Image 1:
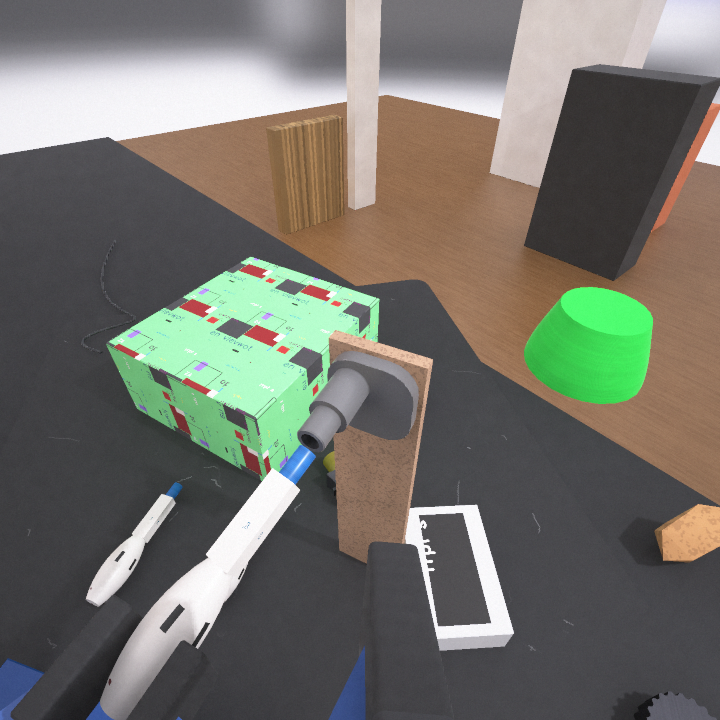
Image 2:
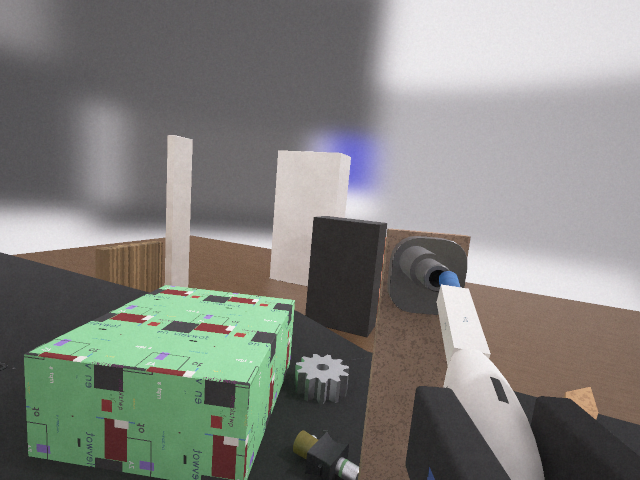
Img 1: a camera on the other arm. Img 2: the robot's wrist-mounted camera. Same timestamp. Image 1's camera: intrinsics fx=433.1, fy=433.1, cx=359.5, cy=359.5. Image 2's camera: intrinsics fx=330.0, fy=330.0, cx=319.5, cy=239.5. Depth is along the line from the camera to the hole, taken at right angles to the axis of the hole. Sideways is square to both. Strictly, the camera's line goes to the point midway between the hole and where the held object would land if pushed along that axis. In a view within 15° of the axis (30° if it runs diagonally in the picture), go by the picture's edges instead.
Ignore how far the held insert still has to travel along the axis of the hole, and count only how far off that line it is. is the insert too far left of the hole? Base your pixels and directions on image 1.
no
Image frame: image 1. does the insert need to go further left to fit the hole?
yes
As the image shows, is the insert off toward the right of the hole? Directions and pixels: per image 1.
Yes
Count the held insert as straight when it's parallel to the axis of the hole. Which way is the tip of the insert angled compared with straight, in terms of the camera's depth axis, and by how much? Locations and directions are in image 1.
Toward the camera, 21°
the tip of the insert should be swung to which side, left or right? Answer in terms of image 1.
left
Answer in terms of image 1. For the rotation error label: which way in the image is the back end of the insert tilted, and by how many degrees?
Left, 2°
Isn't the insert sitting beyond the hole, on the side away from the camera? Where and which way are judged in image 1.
No
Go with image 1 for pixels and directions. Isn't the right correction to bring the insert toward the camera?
No
